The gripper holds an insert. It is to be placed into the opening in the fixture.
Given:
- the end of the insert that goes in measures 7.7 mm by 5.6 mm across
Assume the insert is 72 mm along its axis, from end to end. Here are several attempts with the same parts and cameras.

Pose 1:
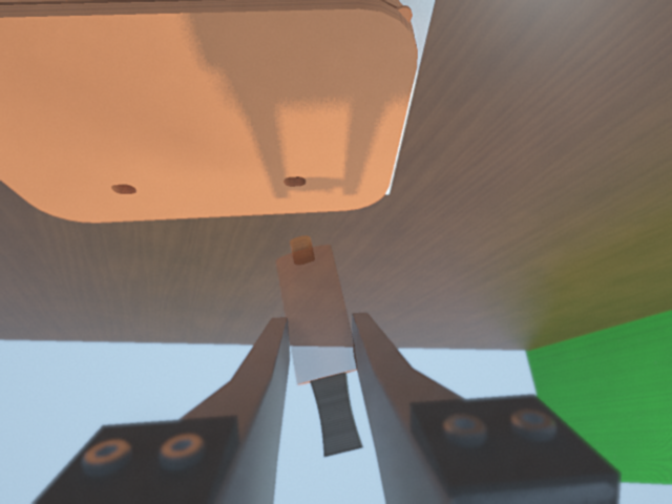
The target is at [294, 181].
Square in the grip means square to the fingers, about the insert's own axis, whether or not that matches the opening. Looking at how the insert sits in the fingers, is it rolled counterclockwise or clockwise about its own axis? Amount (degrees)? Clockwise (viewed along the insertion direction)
counterclockwise, 13°
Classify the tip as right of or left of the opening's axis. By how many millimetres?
right, 1.3 mm
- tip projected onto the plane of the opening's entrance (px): [298, 181]

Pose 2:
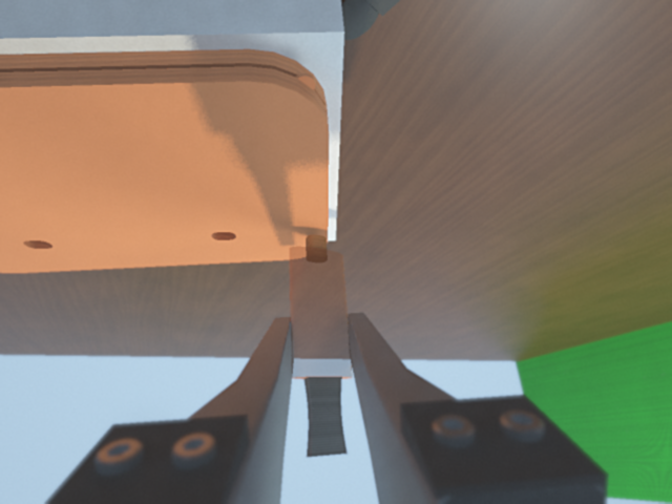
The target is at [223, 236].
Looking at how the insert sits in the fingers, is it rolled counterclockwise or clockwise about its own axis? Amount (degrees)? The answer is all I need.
clockwise, 25°
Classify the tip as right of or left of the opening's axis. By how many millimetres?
right, 33.4 mm
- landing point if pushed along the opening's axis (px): [315, 232]

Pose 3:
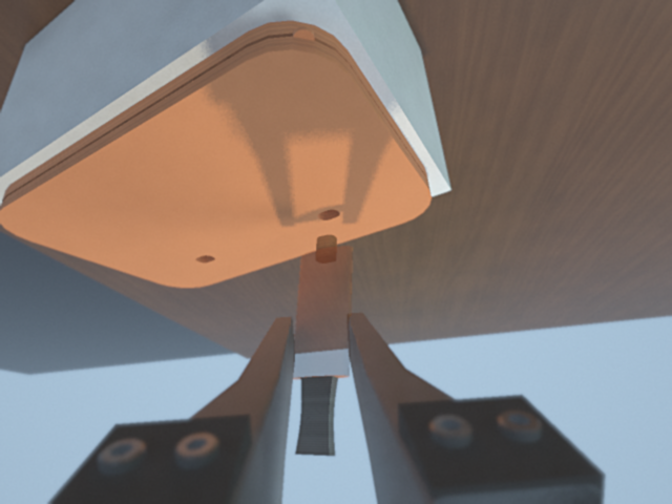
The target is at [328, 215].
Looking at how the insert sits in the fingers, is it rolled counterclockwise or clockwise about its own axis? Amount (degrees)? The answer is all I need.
counterclockwise, 29°
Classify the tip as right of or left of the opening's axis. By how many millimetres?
left, 1.2 mm
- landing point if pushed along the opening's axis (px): [325, 212]

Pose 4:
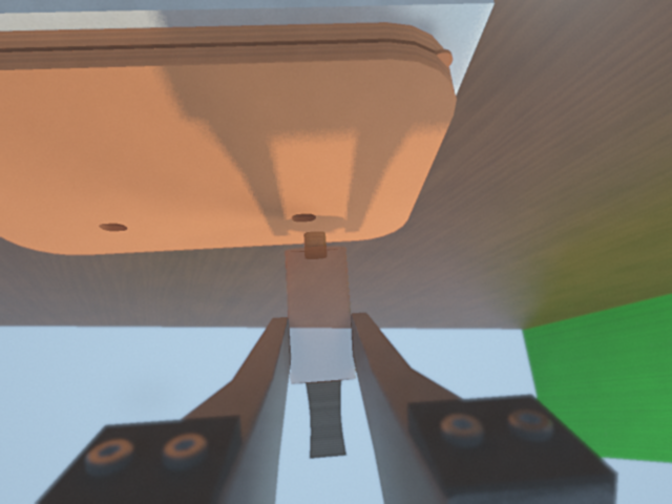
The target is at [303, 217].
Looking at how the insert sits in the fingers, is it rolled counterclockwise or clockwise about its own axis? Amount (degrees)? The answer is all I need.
0°
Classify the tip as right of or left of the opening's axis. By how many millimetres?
right, 3.5 mm
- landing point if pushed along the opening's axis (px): [313, 218]

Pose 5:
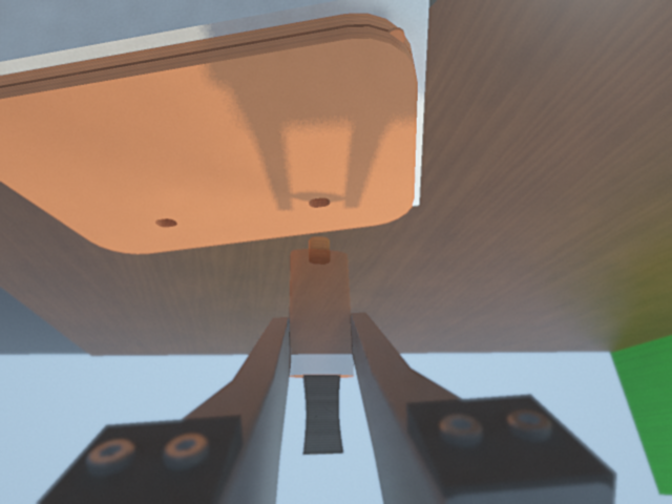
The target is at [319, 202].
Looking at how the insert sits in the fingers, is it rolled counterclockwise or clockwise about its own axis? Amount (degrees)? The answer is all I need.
clockwise, 10°
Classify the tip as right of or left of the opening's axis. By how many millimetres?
left, 0.7 mm
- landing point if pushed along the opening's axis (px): [317, 196]

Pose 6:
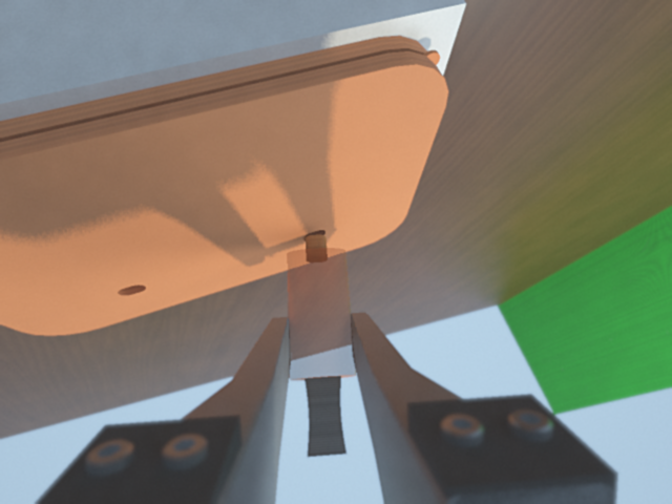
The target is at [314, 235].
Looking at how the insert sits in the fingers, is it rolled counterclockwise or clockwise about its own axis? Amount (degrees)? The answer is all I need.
0°
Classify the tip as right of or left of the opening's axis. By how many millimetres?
right, 0.2 mm
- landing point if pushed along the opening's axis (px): [314, 235]

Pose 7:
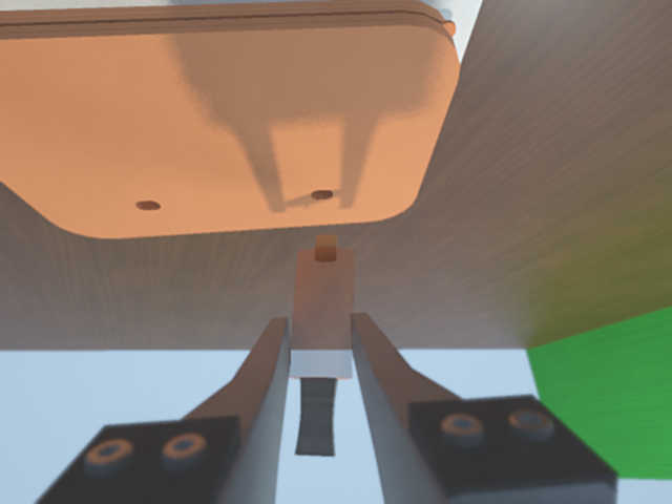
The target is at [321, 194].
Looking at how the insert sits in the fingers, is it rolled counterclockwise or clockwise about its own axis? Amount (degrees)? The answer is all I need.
counterclockwise, 12°
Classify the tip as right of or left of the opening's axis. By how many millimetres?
right, 0.4 mm
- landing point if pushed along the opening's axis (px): [322, 194]

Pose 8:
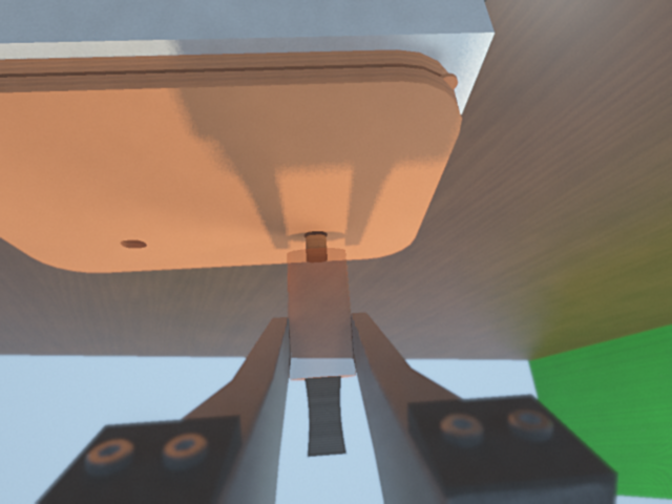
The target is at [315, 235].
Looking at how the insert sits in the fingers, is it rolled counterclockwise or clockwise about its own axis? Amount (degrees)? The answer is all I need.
0°
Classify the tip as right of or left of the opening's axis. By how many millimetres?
0.0 mm
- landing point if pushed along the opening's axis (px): [315, 235]
